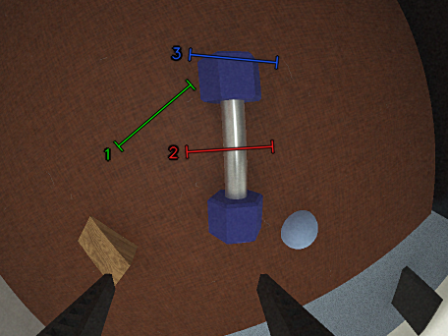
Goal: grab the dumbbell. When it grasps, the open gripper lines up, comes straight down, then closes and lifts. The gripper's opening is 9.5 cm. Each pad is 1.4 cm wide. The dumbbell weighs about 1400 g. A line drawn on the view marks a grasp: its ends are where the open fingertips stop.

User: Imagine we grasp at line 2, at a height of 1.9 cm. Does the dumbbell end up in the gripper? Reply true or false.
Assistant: true
